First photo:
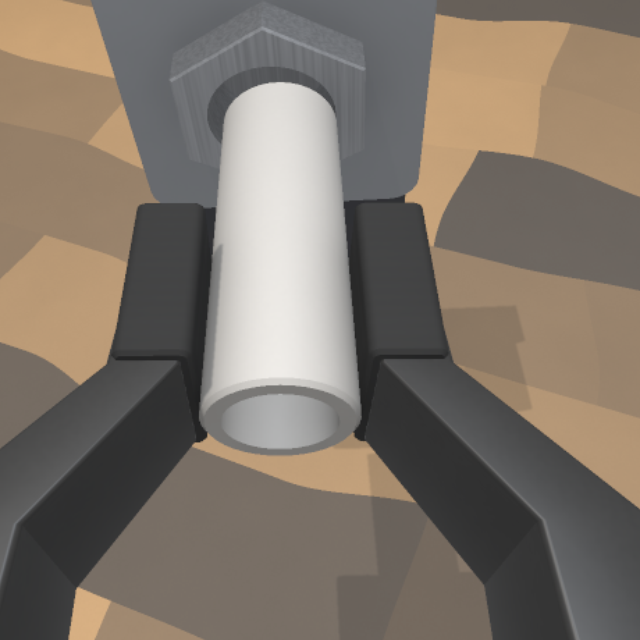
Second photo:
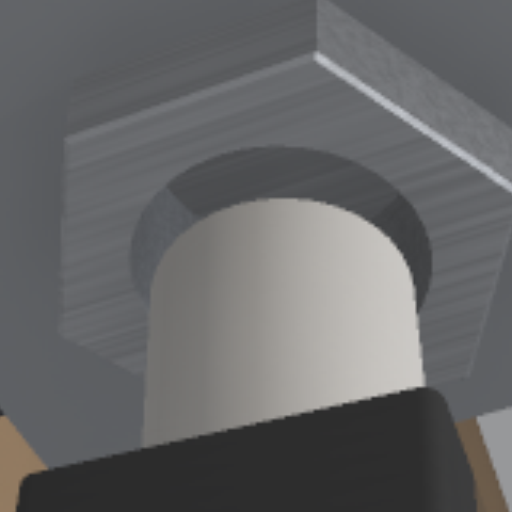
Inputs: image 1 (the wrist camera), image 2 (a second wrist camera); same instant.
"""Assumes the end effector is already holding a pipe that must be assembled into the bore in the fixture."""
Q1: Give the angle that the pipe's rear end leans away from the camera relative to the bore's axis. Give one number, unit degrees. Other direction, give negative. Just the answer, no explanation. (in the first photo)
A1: -2

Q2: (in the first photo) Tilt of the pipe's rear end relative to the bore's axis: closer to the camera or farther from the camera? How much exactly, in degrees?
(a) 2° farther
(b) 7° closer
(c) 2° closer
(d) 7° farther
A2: c
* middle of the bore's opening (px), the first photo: x=271, y=117
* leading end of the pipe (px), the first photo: x=280, y=127
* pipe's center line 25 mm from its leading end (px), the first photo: x=280, y=233
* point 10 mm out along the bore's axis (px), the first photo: x=271, y=157
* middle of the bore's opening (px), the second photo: x=281, y=269
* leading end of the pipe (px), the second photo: x=282, y=303
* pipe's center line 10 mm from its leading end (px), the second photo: x=285, y=395
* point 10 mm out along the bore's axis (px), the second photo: x=279, y=360
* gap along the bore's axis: 2 mm
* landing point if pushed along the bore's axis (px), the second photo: x=283, y=284
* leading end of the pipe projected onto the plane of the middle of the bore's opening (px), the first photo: x=280, y=119

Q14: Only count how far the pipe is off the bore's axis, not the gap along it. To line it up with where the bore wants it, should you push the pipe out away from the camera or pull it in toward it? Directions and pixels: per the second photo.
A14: Pull in
